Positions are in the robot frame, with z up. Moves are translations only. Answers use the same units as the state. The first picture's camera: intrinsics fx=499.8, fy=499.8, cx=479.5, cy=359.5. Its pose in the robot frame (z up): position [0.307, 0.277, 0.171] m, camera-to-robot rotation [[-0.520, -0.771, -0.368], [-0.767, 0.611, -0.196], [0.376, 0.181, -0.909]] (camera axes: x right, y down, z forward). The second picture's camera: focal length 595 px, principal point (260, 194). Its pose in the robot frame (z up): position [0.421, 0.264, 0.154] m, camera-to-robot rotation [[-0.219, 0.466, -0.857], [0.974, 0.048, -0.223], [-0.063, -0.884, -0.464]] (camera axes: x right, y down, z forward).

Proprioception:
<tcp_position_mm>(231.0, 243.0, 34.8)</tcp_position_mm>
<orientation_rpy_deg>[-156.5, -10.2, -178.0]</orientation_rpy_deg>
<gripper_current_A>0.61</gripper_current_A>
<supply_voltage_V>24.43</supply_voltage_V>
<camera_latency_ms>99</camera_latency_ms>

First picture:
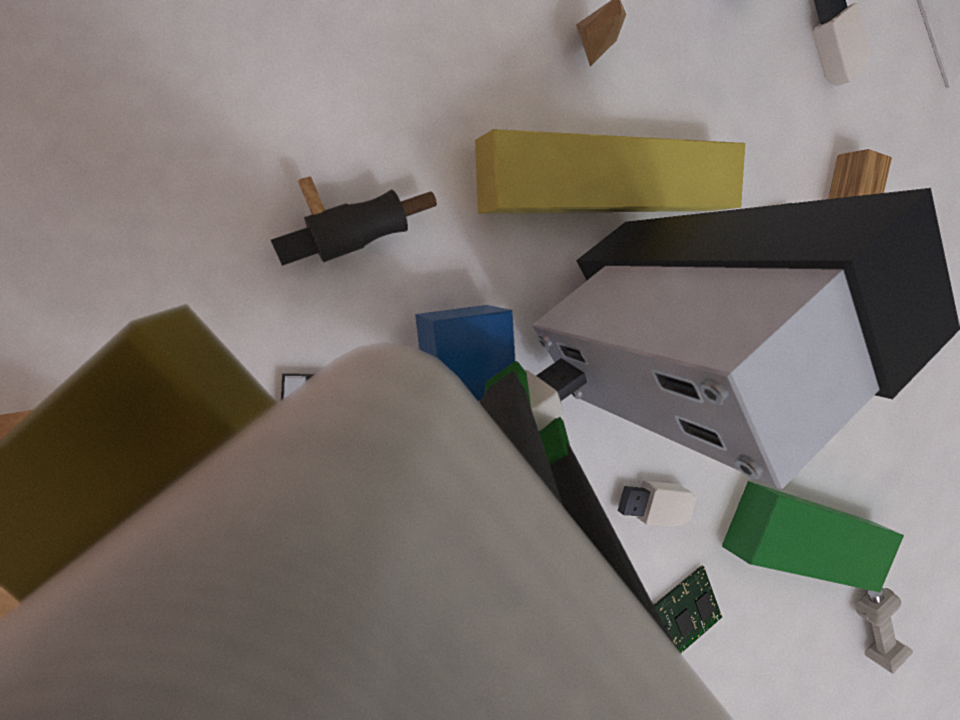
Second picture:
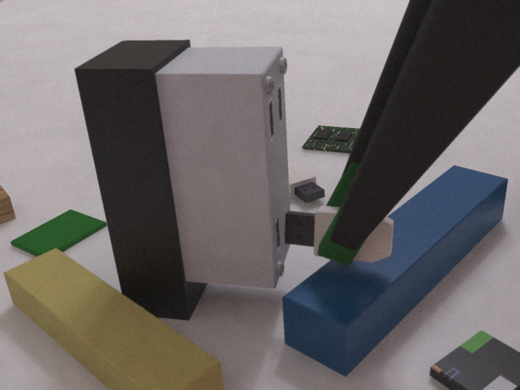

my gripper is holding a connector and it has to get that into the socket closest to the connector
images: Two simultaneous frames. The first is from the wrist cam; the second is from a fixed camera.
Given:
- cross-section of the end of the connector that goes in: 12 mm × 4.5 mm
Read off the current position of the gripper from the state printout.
(231.0, 243.0, 34.8)

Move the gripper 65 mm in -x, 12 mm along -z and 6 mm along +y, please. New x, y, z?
(166.0, 249.0, 22.8)
